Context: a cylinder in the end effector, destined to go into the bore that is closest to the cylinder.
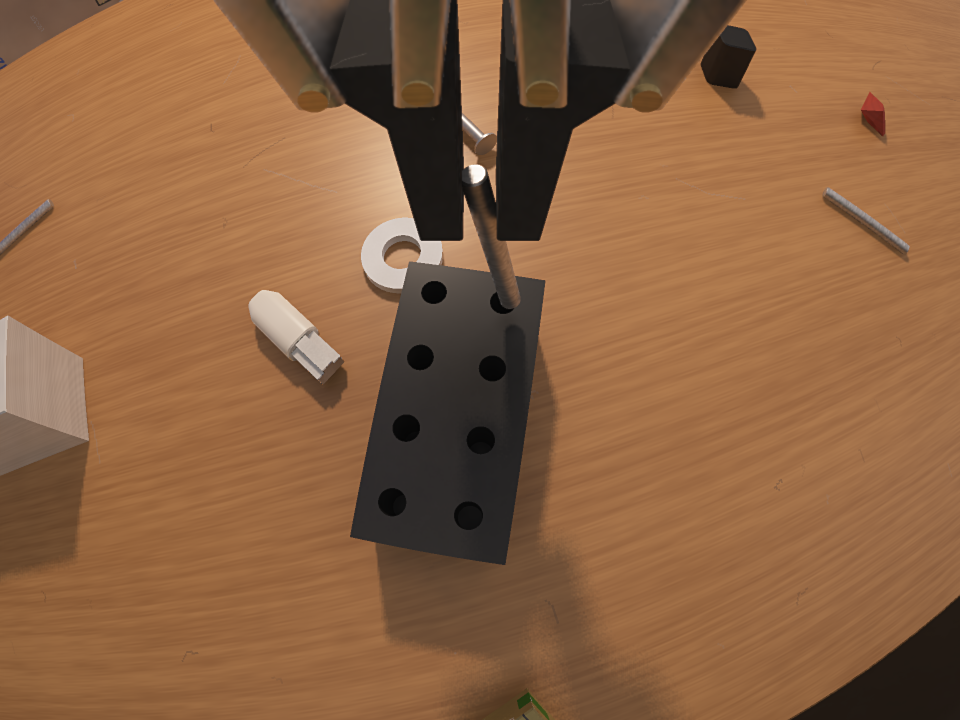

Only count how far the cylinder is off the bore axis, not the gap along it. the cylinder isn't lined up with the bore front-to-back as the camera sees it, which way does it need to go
back, away from the camera

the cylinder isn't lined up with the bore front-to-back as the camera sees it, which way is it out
forward, toward the camera

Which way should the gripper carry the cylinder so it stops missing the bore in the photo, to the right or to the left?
It should carry it to the left.

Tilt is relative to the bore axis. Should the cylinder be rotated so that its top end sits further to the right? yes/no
yes
